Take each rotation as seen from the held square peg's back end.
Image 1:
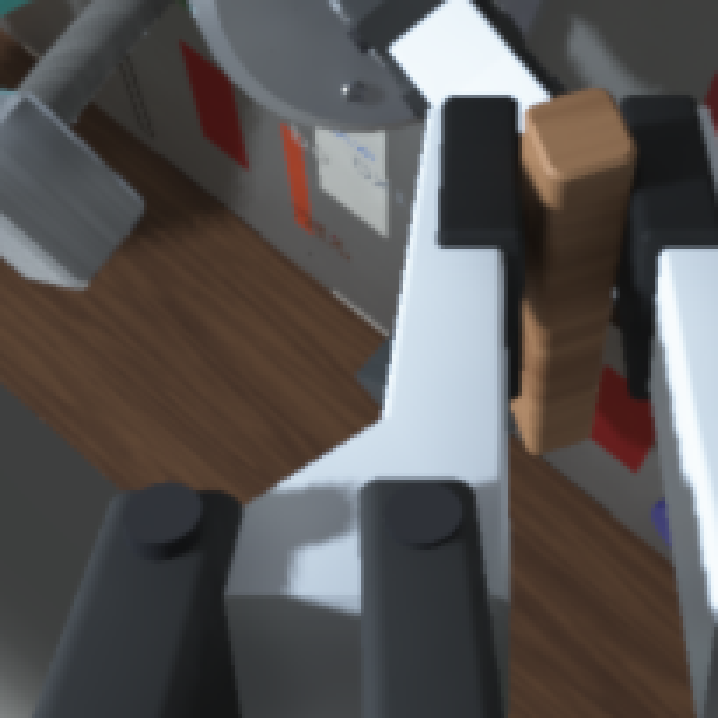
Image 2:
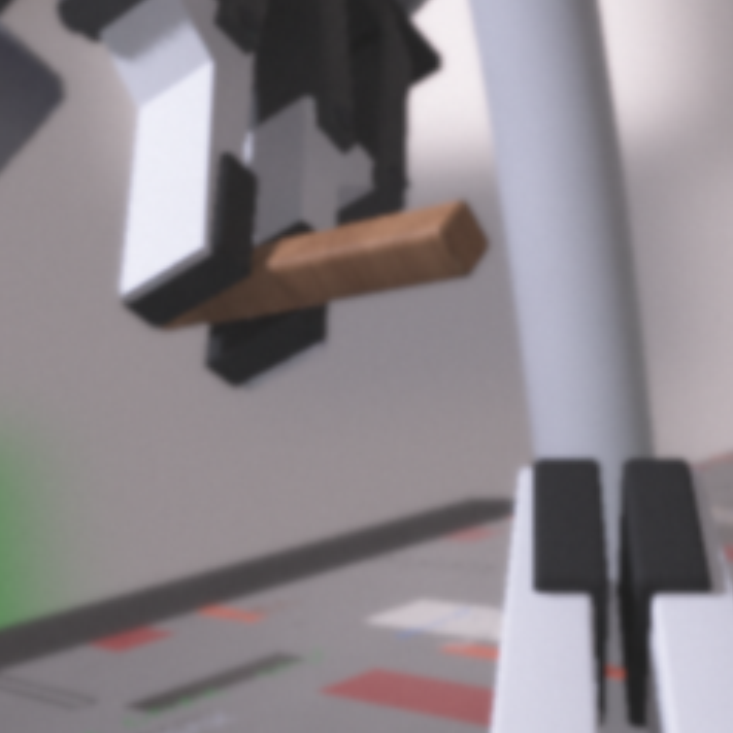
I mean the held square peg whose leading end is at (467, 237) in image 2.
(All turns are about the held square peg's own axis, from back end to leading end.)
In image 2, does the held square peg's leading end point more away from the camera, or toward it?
Toward

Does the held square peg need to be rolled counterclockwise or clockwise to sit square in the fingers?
Clockwise

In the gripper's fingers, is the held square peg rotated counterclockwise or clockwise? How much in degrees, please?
Counterclockwise, 18.1°
